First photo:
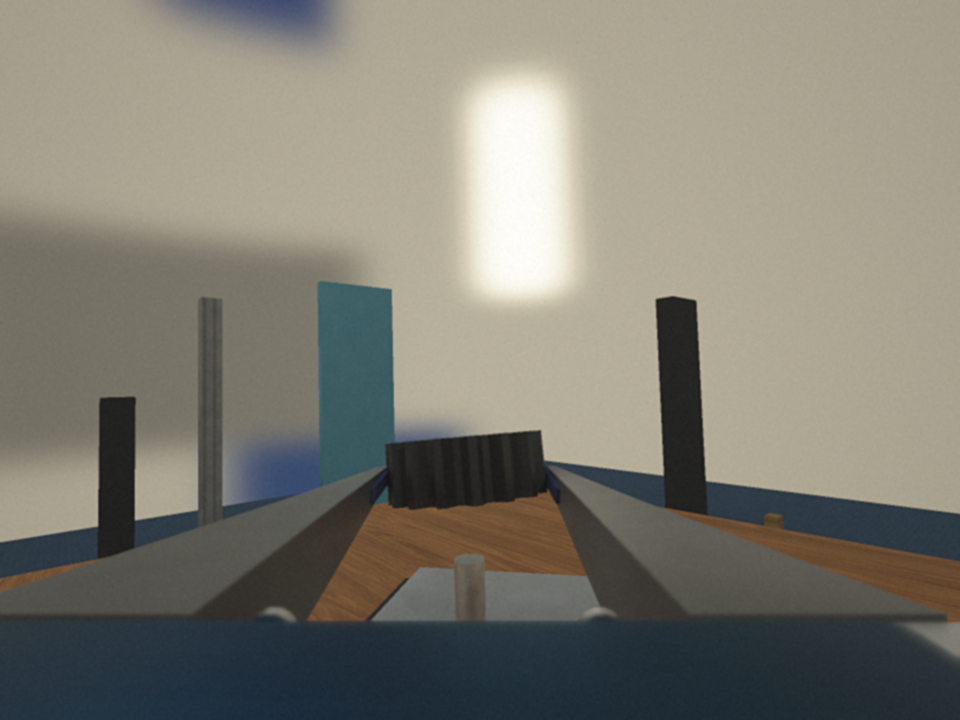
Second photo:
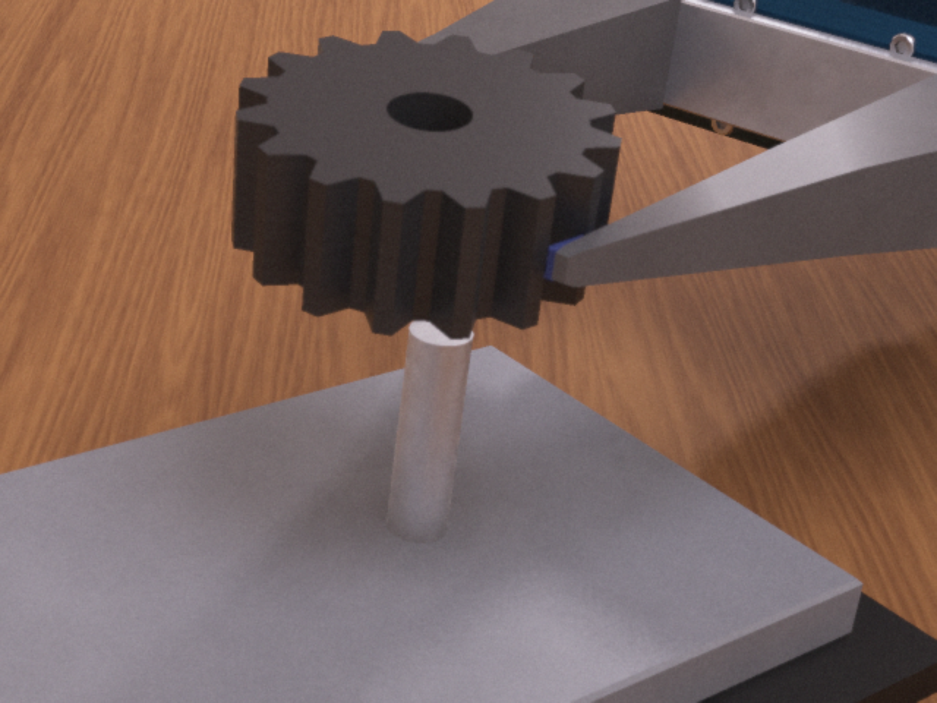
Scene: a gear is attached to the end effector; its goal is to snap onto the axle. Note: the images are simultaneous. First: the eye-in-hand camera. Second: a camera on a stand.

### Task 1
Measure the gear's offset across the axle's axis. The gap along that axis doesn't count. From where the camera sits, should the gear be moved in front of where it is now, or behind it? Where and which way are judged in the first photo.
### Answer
in front
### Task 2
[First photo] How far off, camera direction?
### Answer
9 mm too far from the camera.
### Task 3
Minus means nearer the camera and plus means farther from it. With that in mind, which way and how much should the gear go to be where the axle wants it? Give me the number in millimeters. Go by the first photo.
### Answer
-9 mm
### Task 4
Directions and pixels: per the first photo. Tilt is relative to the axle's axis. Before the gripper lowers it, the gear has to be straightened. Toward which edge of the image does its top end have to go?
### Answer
Right
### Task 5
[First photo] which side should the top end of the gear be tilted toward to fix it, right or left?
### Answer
right
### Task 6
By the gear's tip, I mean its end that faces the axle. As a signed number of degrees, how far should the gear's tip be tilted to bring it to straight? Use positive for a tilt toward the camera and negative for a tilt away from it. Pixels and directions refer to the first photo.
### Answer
-6°
